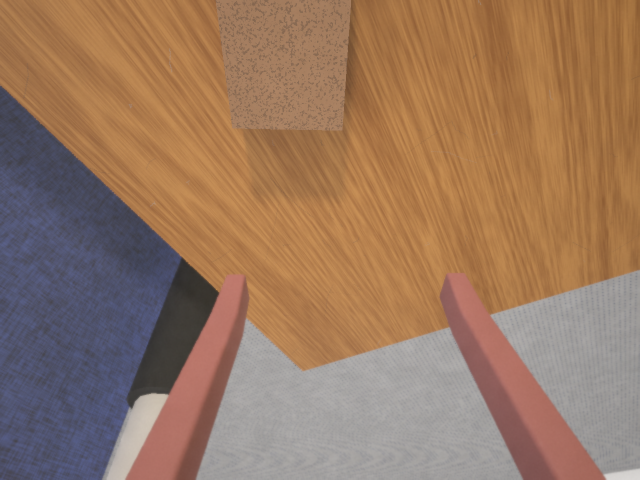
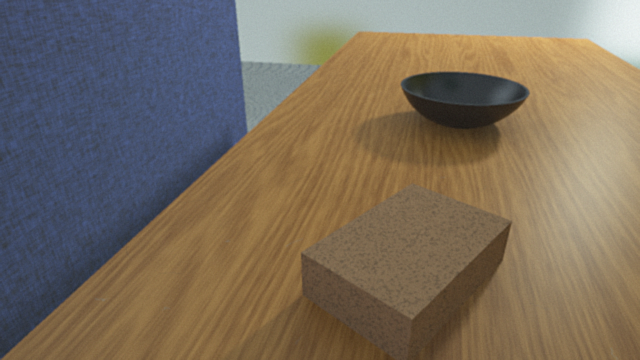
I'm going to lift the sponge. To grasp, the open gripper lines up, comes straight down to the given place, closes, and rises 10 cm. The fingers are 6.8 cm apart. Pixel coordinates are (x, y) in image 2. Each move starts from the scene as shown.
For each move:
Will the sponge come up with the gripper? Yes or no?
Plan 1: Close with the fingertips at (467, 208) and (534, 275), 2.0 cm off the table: No
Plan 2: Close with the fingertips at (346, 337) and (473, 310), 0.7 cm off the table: No
